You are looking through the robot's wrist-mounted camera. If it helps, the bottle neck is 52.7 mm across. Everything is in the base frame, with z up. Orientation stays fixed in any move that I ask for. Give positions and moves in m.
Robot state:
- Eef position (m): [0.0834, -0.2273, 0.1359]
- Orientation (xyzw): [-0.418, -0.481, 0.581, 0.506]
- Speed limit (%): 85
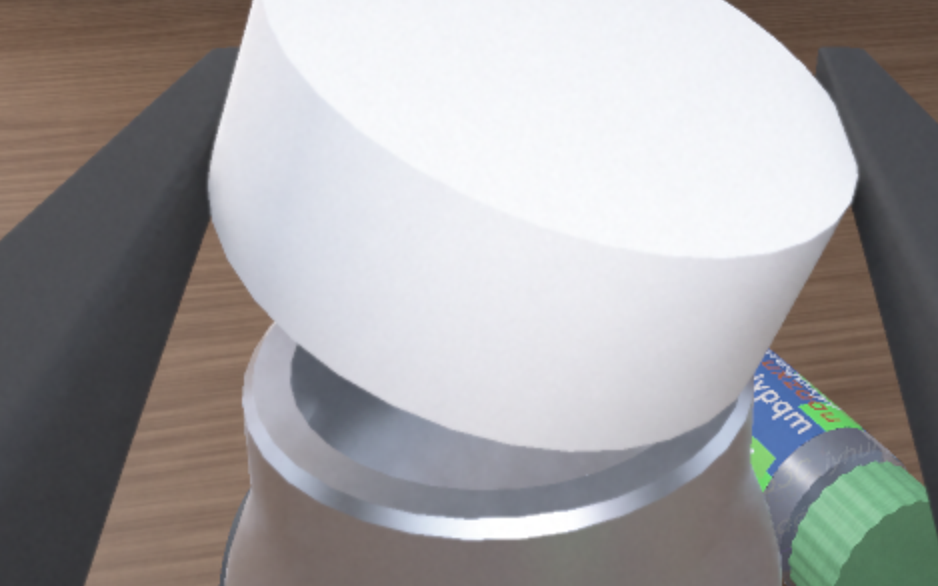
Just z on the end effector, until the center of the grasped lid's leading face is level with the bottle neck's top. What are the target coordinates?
[0.0834, -0.2273, 0.1218]
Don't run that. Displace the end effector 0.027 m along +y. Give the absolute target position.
[0.0834, -0.2003, 0.1359]
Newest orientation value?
[-0.418, -0.481, 0.581, 0.506]
